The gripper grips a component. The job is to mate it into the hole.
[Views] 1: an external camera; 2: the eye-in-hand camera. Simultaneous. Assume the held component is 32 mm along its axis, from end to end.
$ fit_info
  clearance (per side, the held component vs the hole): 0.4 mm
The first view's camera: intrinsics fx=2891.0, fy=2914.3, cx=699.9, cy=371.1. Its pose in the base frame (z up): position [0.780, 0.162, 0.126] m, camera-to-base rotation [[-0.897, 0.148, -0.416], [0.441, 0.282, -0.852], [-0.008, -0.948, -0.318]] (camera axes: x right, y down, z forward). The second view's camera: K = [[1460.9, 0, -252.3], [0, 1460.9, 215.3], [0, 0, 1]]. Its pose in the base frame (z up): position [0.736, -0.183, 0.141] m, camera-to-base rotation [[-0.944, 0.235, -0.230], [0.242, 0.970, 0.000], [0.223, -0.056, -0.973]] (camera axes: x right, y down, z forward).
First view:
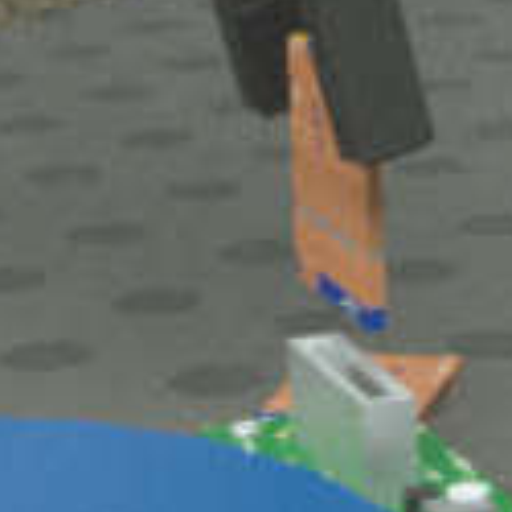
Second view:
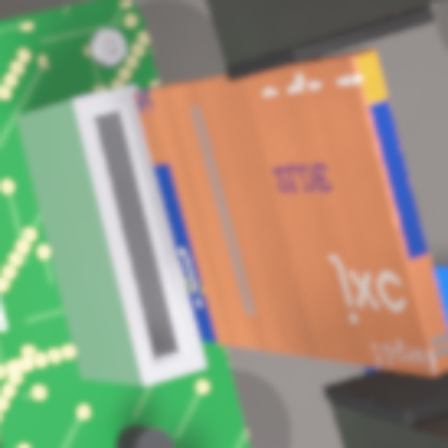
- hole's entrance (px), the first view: (349, 367)
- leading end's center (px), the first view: (340, 303)
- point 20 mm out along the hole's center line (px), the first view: (342, 215)
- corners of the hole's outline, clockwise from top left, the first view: (307, 342), (328, 339), (394, 393), (372, 397)
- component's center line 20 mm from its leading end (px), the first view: (335, 151)
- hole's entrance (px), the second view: (139, 234)
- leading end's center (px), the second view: (175, 214)
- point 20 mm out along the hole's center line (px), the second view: (253, 223)
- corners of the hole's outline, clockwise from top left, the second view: (96, 115), (122, 108), (182, 352), (157, 359)
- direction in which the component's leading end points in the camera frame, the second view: [-0.24, 0.00, 0.97]
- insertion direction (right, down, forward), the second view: [-0.22, 0.06, 0.97]
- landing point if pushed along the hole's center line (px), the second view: (133, 219)
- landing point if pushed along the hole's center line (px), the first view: (343, 364)

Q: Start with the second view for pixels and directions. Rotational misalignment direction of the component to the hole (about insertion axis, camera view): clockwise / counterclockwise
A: counterclockwise

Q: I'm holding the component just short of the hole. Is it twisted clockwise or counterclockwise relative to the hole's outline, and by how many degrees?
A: Counterclockwise, 3 degrees.

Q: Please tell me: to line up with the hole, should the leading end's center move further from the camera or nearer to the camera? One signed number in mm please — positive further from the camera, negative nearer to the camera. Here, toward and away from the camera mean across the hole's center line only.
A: 0.5

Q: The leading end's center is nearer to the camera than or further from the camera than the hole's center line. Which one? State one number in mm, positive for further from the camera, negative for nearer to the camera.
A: -0.5

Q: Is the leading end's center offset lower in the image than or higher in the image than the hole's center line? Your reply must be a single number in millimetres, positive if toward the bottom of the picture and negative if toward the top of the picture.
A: -1.5

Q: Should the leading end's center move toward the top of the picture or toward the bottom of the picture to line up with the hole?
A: down
